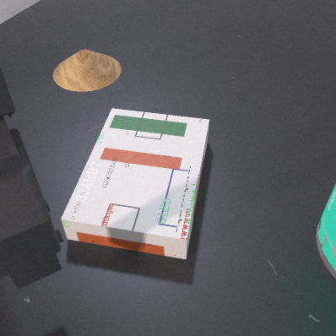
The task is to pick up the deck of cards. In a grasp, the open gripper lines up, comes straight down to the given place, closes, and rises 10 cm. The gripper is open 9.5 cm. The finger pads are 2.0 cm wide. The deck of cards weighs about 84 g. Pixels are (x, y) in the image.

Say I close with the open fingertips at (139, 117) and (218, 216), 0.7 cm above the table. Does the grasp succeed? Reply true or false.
false
